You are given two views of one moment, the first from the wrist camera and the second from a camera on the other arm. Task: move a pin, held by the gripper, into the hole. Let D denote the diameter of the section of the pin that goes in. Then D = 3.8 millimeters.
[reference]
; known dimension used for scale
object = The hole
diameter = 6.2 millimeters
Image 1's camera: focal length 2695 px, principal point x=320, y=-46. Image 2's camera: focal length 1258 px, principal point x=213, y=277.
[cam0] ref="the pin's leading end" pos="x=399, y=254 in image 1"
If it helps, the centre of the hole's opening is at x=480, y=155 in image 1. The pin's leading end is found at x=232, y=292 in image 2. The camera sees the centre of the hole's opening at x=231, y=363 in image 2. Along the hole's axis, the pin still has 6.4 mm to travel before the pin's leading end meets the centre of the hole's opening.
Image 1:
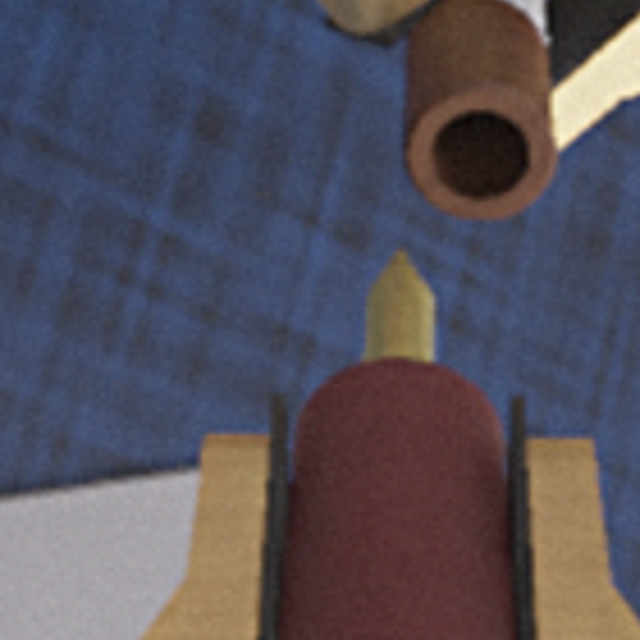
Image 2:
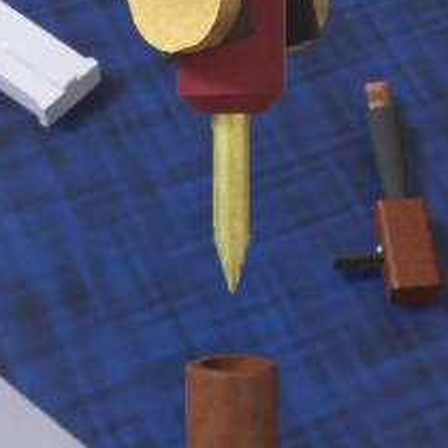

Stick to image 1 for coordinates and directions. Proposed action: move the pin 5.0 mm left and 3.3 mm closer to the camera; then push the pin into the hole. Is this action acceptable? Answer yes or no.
No. That move goes the wrong way. Shift the pin 5.0 mm right and 3.3 mm closer to the camera. Then slide it straight in.
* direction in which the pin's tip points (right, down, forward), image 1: [0.03, -0.39, 0.92]
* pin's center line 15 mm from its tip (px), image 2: x=231, y=150
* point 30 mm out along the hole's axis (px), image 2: x=228, y=65
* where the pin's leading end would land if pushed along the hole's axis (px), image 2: x=233, y=351
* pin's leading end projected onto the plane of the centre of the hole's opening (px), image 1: x=399, y=203
